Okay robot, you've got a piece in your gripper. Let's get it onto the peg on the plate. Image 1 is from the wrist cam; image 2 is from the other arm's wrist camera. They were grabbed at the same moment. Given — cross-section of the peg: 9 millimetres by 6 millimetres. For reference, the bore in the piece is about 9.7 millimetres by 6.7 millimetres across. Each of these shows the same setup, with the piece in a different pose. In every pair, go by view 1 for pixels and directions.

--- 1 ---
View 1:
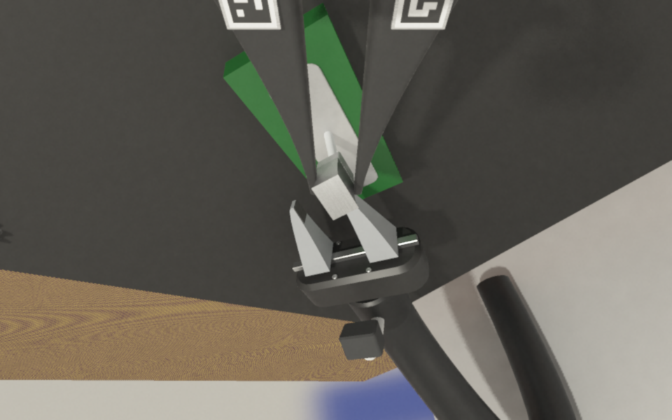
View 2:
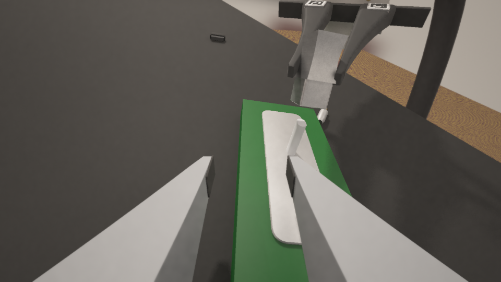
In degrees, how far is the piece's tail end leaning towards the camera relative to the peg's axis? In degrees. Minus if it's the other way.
20
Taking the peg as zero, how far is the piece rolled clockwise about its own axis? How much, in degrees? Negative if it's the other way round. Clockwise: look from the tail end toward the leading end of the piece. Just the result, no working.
-3
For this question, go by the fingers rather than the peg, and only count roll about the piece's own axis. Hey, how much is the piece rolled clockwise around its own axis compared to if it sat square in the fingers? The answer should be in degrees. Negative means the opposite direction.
-30
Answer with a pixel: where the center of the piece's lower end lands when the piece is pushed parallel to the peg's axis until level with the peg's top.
[332, 156]
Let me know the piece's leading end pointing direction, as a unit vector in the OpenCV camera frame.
[0.00, -0.52, 0.85]

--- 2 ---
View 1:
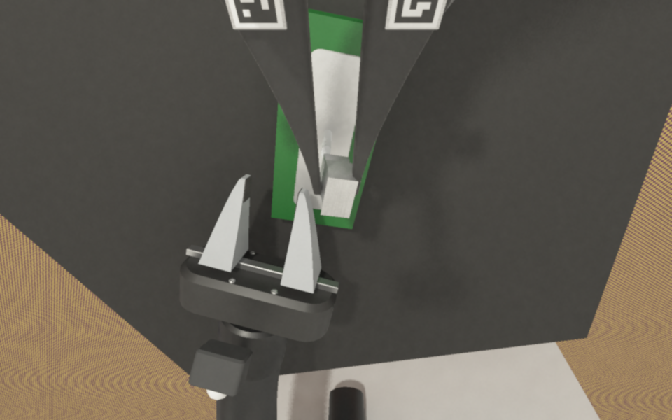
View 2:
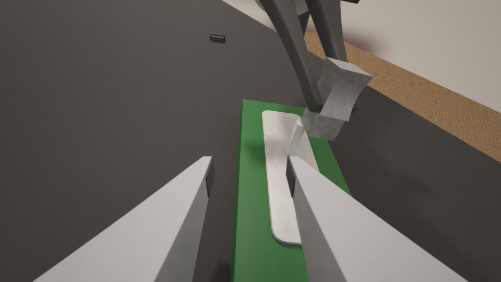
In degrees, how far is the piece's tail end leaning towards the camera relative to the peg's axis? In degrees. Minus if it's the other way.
5
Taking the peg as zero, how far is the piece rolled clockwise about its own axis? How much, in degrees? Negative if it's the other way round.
1
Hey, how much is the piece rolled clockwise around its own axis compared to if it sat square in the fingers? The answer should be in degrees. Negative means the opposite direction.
11
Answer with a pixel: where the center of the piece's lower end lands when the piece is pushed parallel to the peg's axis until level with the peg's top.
[333, 167]
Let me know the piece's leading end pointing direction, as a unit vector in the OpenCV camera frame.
[-0.08, -0.53, 0.84]

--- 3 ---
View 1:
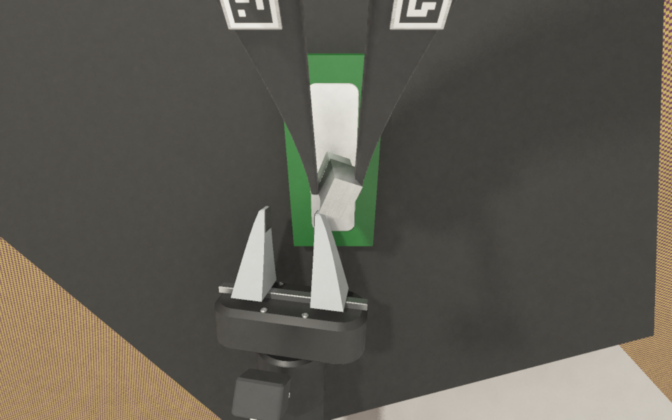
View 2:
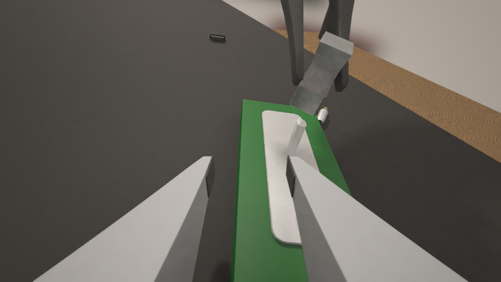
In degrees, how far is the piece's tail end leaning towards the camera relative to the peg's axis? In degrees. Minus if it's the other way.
-5
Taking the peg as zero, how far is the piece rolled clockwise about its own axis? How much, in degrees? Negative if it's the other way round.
22
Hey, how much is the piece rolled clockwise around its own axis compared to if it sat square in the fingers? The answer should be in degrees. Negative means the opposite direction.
23
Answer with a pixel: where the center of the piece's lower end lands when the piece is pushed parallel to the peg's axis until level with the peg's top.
[333, 162]
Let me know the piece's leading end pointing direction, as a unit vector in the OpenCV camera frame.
[-0.11, -0.56, 0.82]

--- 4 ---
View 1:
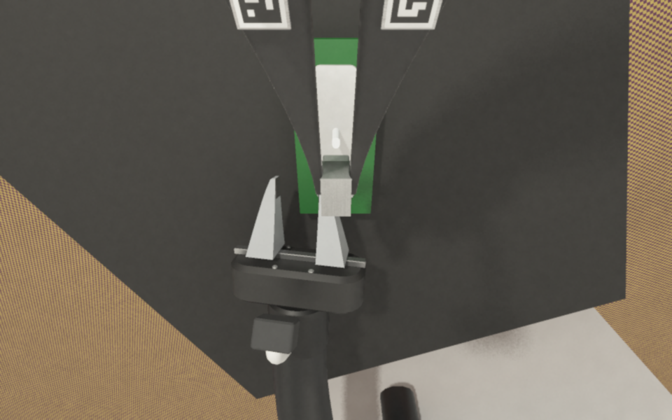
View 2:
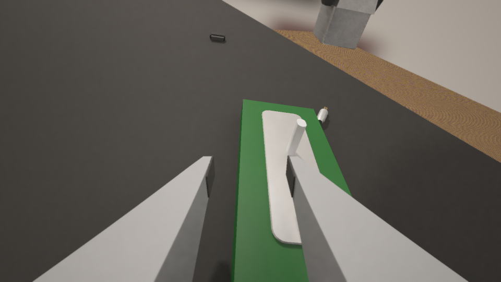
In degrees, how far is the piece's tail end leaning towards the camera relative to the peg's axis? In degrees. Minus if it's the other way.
0
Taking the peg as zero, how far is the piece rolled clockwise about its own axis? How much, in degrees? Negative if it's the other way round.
0
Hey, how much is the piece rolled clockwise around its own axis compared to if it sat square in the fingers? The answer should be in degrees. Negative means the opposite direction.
0
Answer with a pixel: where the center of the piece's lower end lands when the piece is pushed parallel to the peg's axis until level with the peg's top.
[336, 143]
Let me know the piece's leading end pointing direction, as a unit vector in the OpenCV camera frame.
[0.00, -0.52, 0.85]

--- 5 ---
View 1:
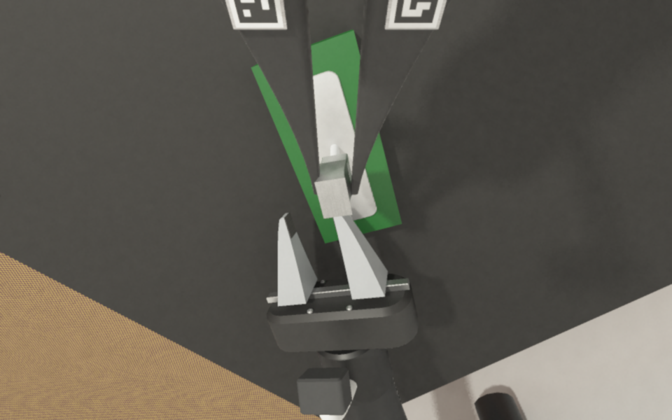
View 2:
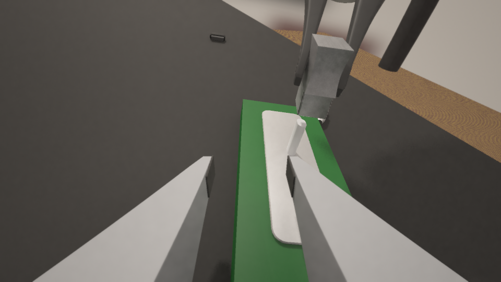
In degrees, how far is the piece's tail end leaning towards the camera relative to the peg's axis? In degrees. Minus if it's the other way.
-1
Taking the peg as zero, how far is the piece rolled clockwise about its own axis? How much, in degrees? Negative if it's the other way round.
6
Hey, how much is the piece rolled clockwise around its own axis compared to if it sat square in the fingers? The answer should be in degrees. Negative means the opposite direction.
-11
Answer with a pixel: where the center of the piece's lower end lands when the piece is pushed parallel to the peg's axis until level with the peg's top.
[337, 162]
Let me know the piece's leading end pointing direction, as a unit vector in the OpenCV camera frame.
[0.05, -0.54, 0.84]
